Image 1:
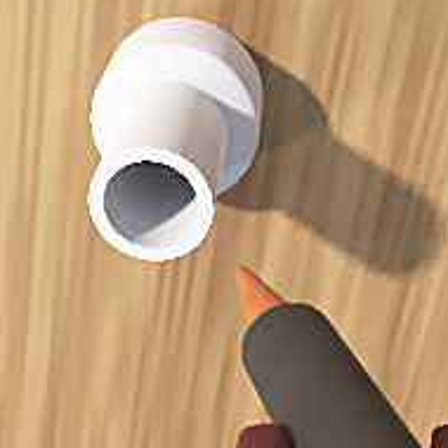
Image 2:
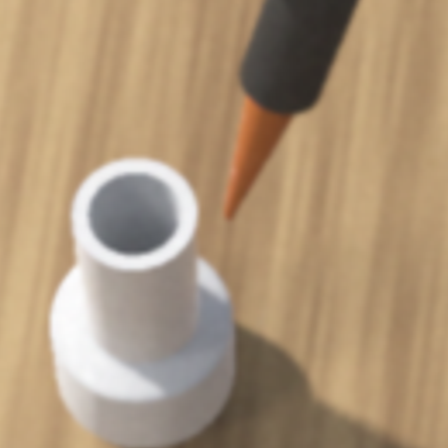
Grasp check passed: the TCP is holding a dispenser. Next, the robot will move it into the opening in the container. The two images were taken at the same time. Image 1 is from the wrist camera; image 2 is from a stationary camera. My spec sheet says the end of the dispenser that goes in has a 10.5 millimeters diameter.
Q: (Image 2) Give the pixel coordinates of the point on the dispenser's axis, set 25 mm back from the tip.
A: (264, 123)

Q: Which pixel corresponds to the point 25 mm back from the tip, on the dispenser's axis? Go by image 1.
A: (272, 321)

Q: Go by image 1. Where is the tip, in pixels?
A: (241, 270)

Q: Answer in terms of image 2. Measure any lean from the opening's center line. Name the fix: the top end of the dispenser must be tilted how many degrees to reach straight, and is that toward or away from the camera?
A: 8.4 degrees toward the camera

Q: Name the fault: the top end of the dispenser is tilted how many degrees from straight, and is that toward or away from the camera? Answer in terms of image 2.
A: 8.4 degrees away from the camera

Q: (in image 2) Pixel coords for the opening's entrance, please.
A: (134, 213)

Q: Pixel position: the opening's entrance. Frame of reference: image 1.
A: (151, 205)

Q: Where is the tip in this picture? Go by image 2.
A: (228, 215)

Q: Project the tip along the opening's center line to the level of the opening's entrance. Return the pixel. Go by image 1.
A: (245, 244)

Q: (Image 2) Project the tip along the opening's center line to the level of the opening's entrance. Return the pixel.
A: (229, 245)

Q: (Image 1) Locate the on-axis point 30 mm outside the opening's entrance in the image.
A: (126, 283)

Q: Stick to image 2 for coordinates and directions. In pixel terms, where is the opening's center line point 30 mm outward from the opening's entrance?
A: (127, 124)

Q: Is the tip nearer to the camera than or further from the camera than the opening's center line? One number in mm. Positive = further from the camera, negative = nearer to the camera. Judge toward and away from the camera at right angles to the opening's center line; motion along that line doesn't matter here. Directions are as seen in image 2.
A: -8

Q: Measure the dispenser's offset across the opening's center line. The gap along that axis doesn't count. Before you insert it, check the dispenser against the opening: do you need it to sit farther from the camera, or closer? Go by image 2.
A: Farther

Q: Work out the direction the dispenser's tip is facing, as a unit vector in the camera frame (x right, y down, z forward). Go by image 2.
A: [-0.22, 0.41, 0.89]

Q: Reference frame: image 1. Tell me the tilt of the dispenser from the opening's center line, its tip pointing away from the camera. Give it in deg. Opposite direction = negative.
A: 11.8

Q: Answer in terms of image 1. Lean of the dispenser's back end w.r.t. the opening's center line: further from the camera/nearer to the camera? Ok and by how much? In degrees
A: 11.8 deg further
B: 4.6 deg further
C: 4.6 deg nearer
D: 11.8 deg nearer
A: D
